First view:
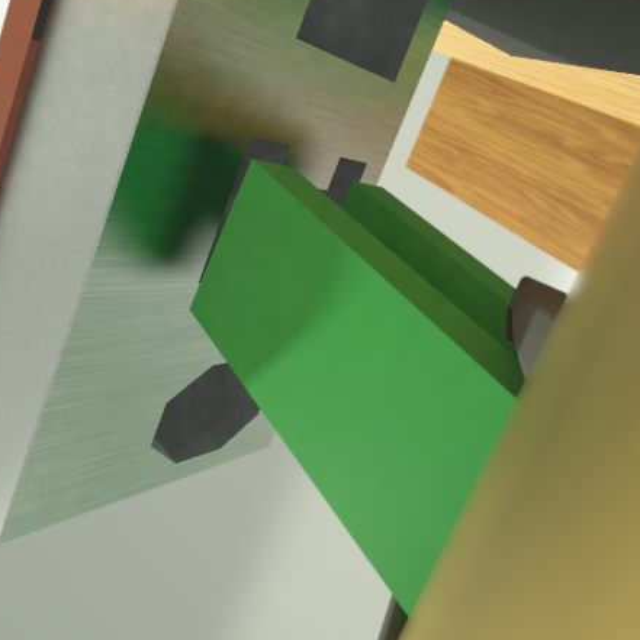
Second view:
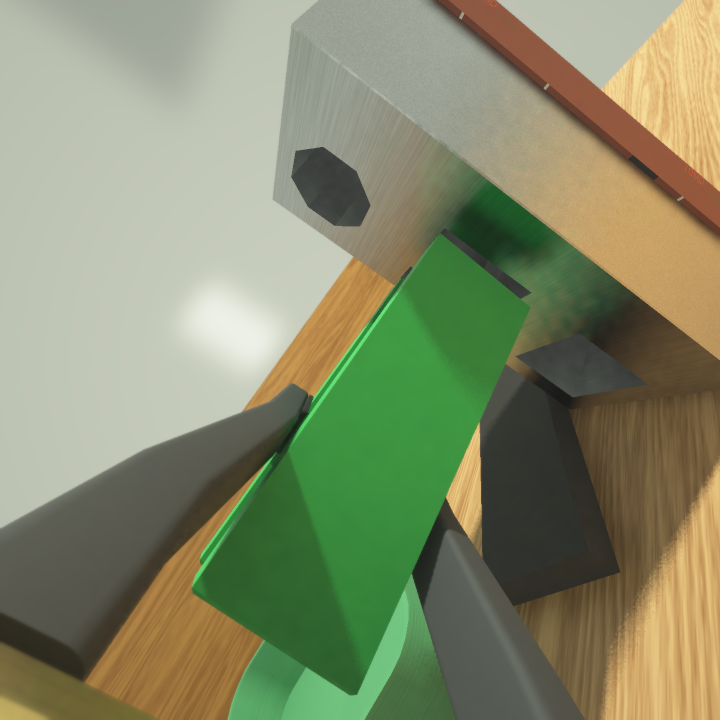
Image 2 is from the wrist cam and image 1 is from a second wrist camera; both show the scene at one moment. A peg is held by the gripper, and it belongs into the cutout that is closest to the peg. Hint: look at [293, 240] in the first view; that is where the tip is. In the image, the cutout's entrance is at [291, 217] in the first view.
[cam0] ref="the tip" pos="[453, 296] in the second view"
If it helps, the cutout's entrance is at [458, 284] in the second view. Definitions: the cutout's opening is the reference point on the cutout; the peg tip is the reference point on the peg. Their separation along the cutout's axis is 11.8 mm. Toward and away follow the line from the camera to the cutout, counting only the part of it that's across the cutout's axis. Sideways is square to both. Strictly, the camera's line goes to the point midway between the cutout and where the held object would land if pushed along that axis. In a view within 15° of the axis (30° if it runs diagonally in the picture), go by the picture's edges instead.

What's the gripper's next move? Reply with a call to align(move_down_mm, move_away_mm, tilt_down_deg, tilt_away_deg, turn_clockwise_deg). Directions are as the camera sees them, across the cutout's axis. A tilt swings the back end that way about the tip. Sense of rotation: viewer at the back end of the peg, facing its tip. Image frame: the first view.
align(-4.6, 5.9, -6, 3, 0)

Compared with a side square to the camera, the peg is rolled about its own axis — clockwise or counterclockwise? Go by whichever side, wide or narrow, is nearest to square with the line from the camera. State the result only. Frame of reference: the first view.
counterclockwise
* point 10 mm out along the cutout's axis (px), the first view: [313, 233]
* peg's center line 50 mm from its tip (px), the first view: [413, 360]
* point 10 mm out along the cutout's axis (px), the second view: [449, 302]
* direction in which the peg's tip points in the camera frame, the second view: [0.51, -0.74, 0.44]
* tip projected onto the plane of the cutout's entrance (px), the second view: [465, 274]
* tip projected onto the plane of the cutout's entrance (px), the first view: [266, 221]

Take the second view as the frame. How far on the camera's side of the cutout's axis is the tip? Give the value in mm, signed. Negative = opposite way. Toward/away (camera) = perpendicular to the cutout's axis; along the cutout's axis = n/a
7.5
